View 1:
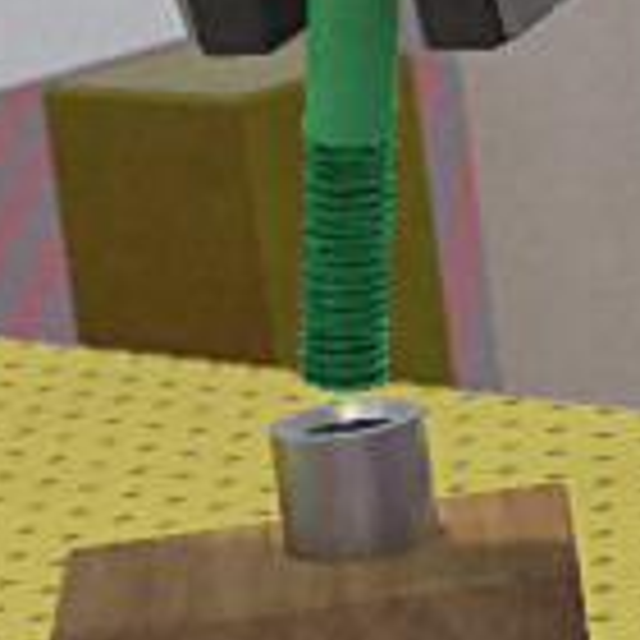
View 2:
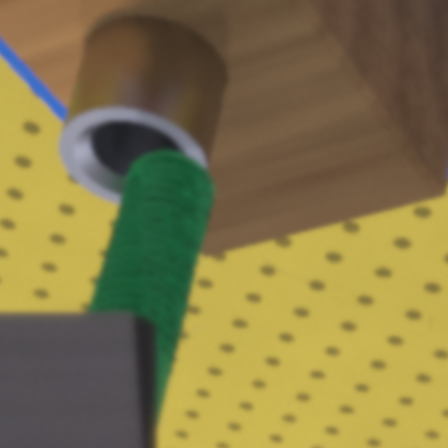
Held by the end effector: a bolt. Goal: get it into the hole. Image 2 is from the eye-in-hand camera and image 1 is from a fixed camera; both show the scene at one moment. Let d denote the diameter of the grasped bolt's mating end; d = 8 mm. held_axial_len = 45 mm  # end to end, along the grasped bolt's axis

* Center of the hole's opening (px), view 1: (345,418)
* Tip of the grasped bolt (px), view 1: (342,378)
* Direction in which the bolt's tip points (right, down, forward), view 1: [-0.04, 0.96, 0.27]
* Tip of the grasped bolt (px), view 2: (171,184)
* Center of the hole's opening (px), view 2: (132,160)
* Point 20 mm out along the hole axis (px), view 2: (88,342)
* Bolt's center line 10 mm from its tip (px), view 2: (151,261)
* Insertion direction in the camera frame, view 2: [0.16, -0.88, 0.45]
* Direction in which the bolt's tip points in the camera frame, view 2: [0.15, -0.77, 0.62]
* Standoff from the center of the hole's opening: 5 mm
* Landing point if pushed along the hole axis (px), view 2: (181,142)
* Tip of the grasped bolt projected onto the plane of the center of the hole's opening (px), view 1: (350,432)
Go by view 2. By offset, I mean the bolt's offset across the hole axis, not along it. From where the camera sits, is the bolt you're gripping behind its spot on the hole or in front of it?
In front
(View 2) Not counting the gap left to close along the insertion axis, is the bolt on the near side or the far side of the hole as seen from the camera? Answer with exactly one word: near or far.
near
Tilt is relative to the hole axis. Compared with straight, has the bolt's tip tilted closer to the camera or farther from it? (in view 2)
Farther from the camera.
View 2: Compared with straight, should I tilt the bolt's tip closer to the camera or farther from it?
Closer to the camera.
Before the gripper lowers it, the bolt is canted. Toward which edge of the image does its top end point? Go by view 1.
Right
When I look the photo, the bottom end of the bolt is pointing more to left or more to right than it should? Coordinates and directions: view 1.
left
